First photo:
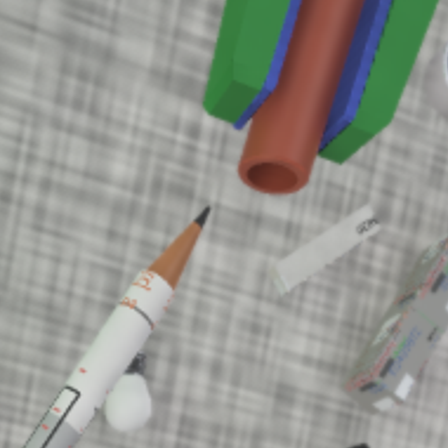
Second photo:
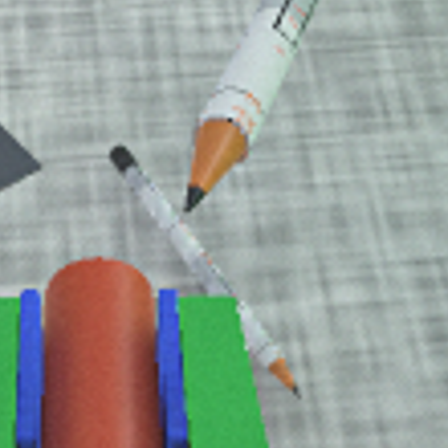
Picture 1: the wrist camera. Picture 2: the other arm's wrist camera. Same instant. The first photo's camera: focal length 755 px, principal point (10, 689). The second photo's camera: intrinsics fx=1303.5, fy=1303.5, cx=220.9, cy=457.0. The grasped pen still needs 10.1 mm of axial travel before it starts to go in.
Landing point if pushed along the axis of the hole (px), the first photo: (227, 144)
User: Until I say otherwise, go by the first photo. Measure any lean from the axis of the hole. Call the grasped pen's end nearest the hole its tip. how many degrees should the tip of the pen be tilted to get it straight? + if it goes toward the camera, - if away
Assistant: +5°
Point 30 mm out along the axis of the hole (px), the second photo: (96, 149)
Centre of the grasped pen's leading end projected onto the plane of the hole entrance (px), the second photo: (192, 265)
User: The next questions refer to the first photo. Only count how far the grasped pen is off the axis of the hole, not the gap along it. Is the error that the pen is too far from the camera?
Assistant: No
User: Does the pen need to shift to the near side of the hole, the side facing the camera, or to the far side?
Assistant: far
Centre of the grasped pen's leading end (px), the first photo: (209, 207)
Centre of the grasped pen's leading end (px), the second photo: (187, 211)
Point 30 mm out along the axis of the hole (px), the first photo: (220, 349)
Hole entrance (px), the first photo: (271, 177)
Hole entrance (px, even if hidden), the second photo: (99, 298)
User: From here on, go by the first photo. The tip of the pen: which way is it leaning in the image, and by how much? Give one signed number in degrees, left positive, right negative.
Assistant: -19°
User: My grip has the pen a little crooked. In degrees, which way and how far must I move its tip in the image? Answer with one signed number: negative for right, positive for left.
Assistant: 19°
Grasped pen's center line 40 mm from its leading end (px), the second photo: (267, 47)
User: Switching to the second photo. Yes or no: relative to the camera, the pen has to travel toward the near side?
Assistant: No
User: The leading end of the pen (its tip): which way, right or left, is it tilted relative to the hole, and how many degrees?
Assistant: Left, 20°
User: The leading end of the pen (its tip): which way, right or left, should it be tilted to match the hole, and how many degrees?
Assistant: Right, 20°
